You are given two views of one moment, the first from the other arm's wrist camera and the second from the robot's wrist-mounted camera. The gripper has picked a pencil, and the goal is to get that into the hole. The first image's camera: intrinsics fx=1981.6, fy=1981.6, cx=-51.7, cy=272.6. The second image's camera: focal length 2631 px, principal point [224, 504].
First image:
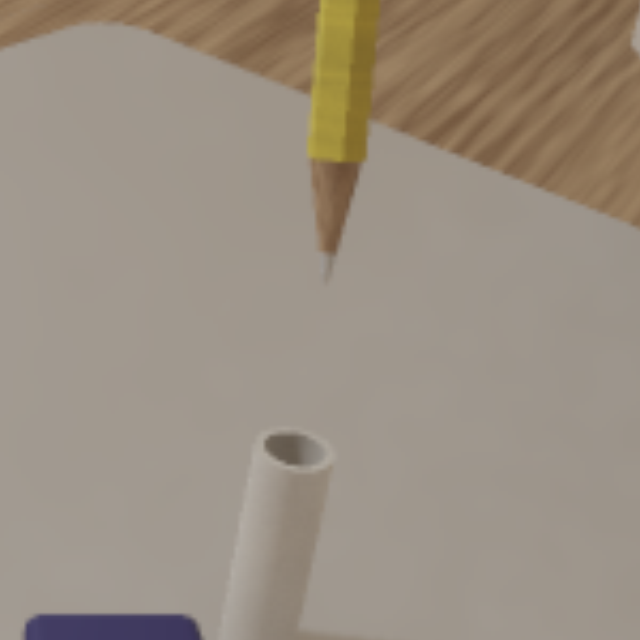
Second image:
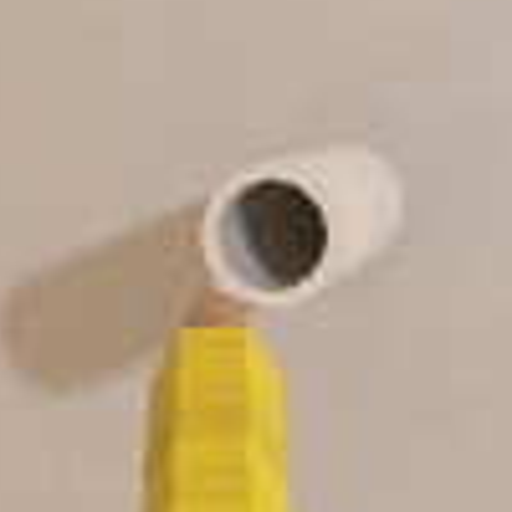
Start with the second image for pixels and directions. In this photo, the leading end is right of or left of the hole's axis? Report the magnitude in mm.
Right, 0.8 mm
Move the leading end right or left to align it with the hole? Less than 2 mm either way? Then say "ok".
ok
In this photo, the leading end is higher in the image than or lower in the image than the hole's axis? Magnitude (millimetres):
Lower, 1.2 mm
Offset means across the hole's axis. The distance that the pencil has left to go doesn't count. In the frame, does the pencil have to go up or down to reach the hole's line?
It has to go up in the frame.
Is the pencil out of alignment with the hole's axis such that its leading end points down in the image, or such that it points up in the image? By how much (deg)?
Up, 15.2°
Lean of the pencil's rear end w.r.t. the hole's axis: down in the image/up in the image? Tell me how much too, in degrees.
Down, 15.2°
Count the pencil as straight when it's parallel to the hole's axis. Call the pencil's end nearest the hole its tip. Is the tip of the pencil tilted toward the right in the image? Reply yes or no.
no
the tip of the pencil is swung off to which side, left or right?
left
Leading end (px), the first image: [325, 283]
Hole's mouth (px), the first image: [295, 449]
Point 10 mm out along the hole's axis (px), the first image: [306, 390]
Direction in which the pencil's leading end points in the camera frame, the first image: [-0.06, 0.98, 0.16]
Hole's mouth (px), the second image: [272, 235]
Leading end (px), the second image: [215, 283]
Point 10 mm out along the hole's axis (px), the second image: [248, 246]
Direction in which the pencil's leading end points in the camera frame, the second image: [0.00, -0.43, 0.90]
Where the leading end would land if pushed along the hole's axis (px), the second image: [282, 251]
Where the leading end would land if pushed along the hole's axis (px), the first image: [293, 443]
